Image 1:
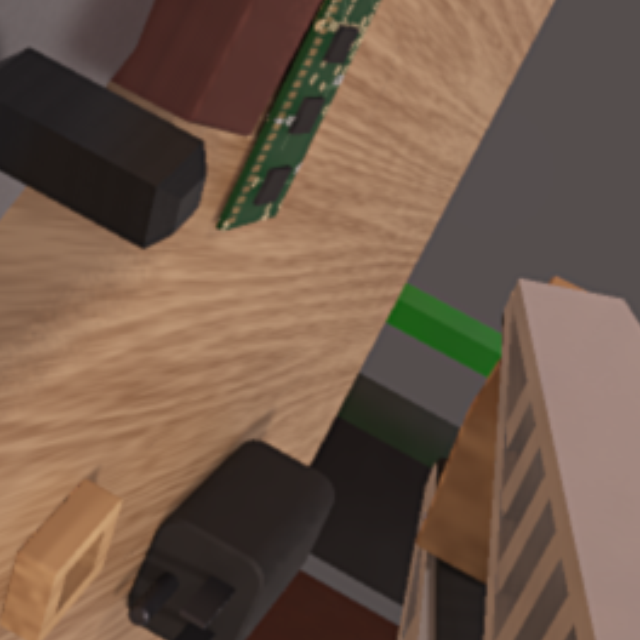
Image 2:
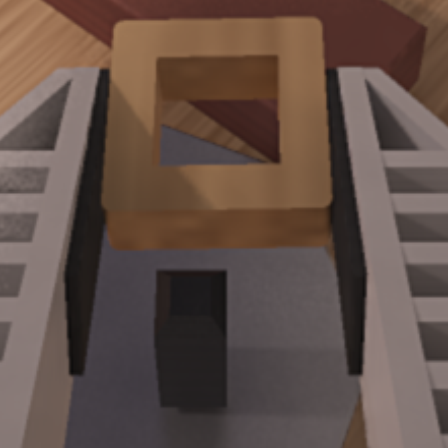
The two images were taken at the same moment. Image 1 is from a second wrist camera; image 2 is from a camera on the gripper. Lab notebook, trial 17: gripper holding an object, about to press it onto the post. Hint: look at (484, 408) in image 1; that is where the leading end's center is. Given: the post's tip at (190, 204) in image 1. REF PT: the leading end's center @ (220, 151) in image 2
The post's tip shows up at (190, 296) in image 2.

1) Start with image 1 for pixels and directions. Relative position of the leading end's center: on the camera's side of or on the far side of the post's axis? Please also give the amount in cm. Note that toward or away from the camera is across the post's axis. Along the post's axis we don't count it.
0.16 cm to the far side

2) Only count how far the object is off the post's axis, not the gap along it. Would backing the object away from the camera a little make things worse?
Yes

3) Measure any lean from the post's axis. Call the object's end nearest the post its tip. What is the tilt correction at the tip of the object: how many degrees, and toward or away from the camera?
2° toward the camera

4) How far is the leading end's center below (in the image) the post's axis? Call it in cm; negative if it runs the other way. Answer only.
0.35

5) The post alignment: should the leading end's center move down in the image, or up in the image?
Up
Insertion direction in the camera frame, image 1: [-0.88, -0.46, 0.12]
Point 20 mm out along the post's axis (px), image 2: (186, 208)
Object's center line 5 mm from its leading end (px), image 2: (218, 123)
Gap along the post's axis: 3.34 cm
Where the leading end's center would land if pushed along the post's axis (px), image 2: (221, 308)
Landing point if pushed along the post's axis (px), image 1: (175, 239)

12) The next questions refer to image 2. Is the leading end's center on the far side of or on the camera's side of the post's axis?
Camera's side

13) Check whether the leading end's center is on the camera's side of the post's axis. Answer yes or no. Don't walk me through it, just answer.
Yes

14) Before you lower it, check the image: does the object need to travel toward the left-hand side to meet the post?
Yes
